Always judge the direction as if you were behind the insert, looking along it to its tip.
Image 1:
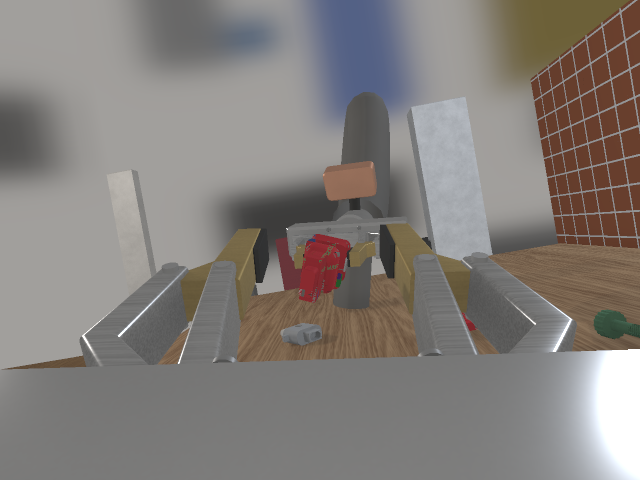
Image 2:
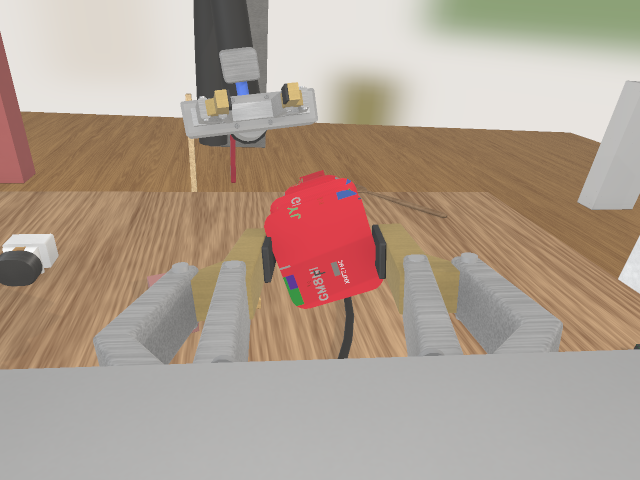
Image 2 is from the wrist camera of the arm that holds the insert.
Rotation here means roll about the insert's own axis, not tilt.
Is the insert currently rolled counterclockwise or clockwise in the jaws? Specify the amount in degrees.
counterclockwise, 16°

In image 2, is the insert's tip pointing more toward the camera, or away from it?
away
